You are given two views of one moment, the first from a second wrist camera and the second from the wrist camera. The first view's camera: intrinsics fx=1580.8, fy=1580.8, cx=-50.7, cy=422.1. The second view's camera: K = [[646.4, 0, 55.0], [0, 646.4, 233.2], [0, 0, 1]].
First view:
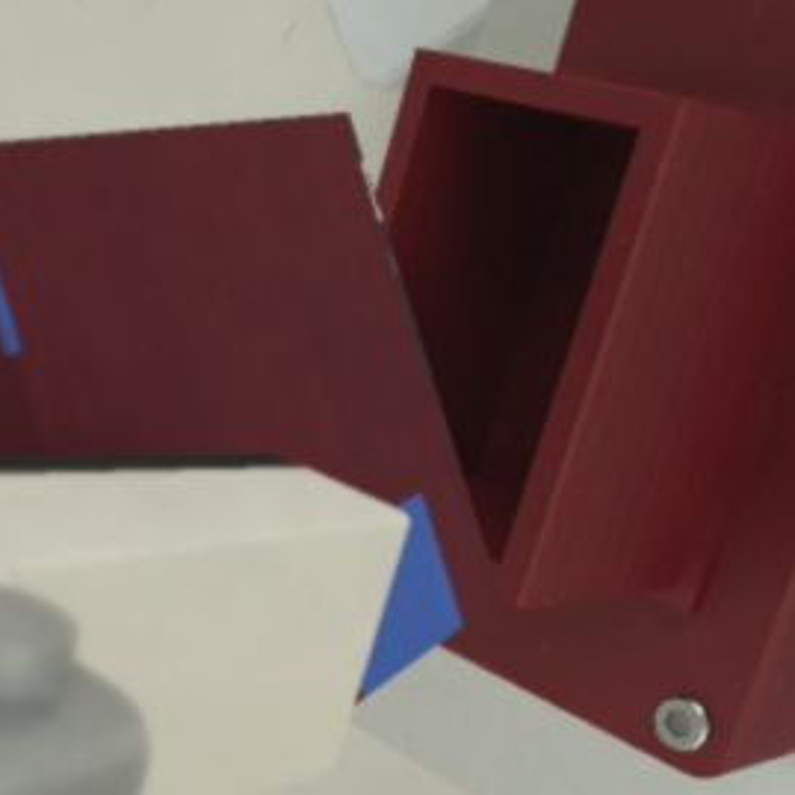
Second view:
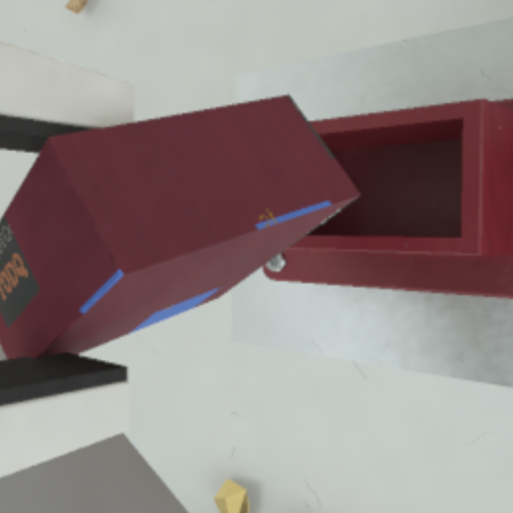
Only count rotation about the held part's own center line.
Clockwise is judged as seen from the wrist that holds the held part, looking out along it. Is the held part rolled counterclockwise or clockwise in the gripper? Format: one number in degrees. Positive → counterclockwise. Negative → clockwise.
30.8
